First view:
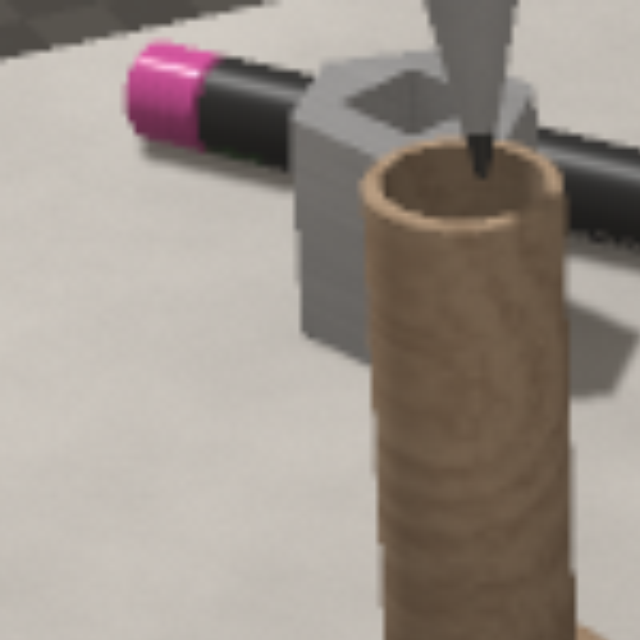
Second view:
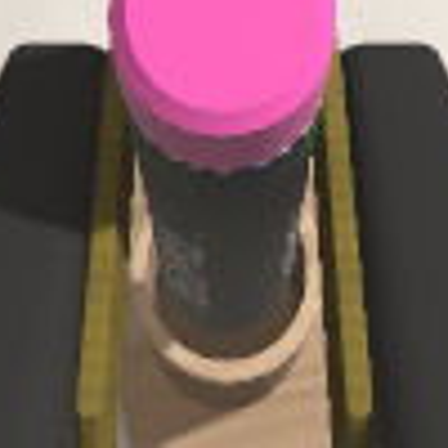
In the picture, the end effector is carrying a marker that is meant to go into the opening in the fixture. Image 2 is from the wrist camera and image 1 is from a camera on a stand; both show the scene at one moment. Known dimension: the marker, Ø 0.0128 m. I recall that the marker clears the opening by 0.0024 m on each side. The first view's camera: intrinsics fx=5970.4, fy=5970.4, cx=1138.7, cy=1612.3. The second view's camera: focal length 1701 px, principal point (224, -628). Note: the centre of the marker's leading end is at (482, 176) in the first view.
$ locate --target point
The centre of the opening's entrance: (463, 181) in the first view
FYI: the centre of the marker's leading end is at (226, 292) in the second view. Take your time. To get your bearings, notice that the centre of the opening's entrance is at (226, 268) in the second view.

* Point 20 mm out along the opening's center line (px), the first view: (456, 5)
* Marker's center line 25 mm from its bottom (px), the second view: (225, 255)
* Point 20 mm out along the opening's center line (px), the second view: (226, 245)
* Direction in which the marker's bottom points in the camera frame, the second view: [0.00, 0.58, 0.81]
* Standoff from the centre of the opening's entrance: 0.2 mm
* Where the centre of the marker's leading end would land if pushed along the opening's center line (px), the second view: (226, 292)
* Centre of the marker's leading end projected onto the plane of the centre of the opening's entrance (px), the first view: (482, 177)

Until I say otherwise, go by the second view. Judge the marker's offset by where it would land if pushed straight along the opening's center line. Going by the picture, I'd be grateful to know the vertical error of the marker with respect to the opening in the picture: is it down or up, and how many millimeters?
Down, 2.3 mm

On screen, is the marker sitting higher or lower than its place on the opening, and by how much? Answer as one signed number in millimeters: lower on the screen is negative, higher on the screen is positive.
-2.3 mm

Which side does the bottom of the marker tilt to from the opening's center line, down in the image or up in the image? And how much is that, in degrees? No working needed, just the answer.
2° down

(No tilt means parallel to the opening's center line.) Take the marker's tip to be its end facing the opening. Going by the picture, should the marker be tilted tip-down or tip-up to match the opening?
tip-up

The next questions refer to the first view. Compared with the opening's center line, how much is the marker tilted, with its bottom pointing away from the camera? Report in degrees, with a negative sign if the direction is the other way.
1
